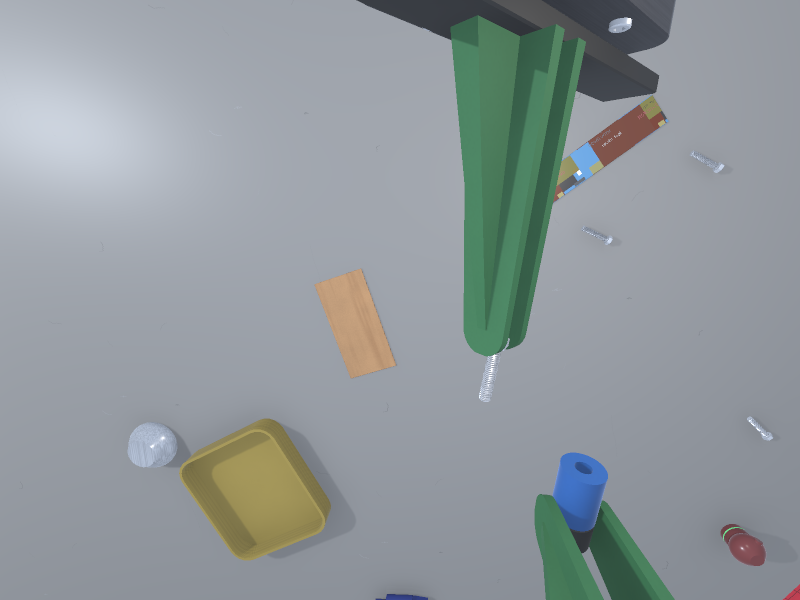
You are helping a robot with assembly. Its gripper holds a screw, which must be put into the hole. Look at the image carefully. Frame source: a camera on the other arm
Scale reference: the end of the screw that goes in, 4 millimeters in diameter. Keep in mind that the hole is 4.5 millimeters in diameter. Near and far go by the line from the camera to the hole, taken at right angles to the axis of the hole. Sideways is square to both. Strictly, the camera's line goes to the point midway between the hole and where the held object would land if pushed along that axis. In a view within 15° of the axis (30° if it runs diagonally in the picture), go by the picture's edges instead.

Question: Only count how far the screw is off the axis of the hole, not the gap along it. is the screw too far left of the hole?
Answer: yes
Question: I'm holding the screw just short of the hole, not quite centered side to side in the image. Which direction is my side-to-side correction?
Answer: Rightward.
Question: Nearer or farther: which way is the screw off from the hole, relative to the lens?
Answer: Farther
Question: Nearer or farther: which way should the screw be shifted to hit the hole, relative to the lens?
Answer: Nearer
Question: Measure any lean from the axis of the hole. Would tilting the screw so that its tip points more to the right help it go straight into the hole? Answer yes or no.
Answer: yes
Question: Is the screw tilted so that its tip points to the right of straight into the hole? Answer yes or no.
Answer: no
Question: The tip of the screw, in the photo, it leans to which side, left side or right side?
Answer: left
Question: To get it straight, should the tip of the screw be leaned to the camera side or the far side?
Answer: Lean it 5° to the camera side.
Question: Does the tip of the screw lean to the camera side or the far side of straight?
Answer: It leans to the far side, by 5°.
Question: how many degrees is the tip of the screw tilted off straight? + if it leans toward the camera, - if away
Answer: -5°
